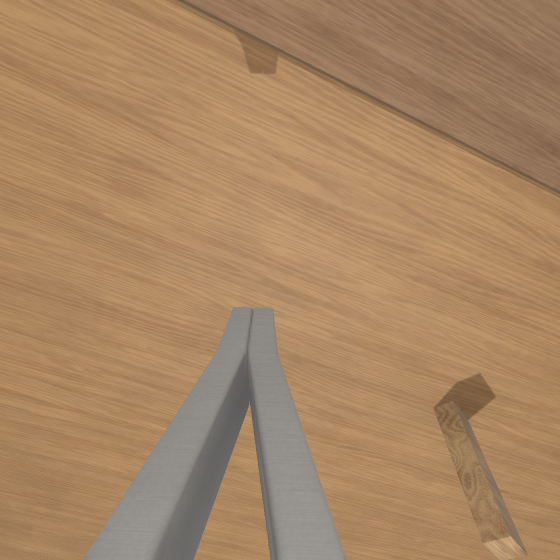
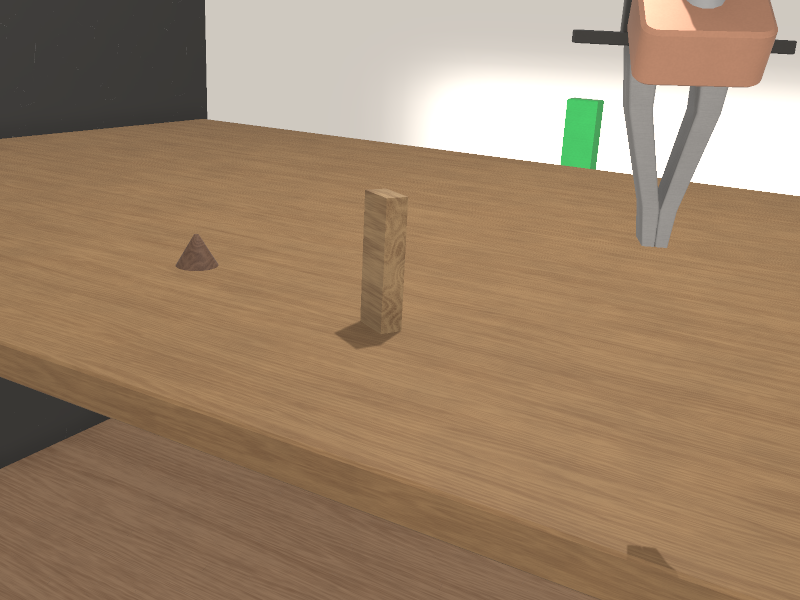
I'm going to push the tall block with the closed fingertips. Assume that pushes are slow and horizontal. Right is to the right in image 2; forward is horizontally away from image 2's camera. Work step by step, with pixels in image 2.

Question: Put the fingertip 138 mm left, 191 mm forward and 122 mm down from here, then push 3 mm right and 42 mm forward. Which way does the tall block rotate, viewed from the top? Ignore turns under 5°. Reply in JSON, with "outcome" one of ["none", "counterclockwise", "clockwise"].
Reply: Center of mass: (383, 261)
Path: (375, 328) to (380, 310)
Looking along the push, its line passes 1 mm left of the center of mass.
The fingertip meets that side 31° from head-on, so it slides along it, and the force ends up right of the center of mass.
That turns it counterclockwise.
Answer: {"outcome": "counterclockwise"}
